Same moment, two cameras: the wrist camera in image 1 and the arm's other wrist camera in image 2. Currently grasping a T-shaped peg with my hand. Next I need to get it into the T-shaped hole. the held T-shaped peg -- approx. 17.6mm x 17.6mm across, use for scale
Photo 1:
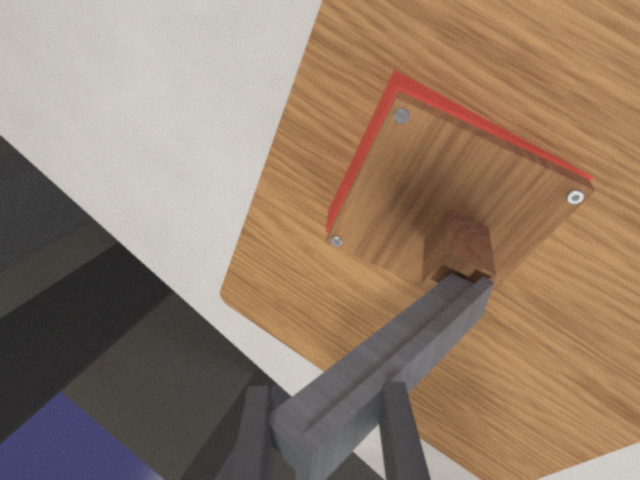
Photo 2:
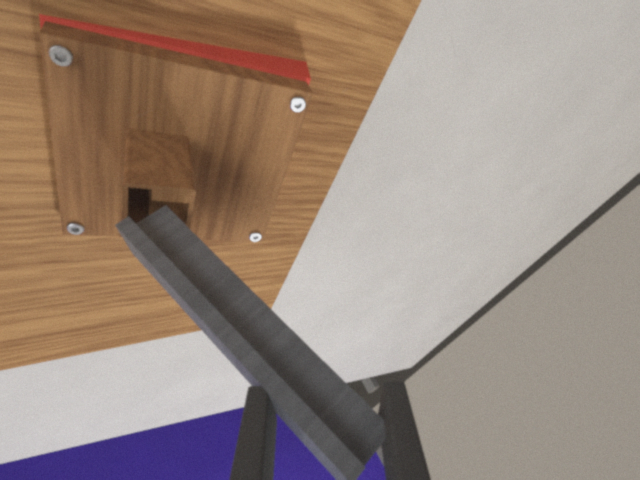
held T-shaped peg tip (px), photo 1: [468, 290]
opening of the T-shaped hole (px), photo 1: [457, 281]
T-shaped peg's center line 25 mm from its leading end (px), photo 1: [438, 316]
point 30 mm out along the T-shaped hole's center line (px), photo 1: [459, 335]
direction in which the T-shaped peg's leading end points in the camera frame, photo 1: [0.69, -0.31, 0.65]
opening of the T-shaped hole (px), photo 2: [158, 211]
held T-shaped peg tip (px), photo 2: [146, 225]
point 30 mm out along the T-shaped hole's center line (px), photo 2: [159, 275]
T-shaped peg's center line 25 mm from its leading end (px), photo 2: [190, 270]
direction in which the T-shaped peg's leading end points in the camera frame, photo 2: [-0.72, -0.61, 0.34]
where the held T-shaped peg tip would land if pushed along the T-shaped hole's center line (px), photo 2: [147, 215]
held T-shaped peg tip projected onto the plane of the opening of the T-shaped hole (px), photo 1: [467, 281]

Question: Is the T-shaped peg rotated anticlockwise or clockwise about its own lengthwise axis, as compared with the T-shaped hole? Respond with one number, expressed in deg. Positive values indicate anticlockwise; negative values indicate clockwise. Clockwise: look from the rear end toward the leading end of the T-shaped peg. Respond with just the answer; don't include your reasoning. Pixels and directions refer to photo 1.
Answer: 21

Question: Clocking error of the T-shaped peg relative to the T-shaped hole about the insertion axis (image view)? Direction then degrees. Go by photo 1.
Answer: CCW 21 deg

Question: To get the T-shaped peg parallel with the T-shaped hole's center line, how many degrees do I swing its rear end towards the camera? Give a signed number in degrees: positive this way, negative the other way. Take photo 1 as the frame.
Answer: -18

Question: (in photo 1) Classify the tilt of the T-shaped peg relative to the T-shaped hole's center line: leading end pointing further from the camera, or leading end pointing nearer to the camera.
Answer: further

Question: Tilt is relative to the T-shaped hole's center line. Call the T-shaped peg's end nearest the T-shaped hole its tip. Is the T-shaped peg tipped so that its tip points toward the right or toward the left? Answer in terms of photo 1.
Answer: Its tip points toward the right.

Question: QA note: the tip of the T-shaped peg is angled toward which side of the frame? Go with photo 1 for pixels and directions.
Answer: Right

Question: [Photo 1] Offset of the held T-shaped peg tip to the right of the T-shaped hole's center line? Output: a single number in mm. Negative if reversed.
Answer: 4.3
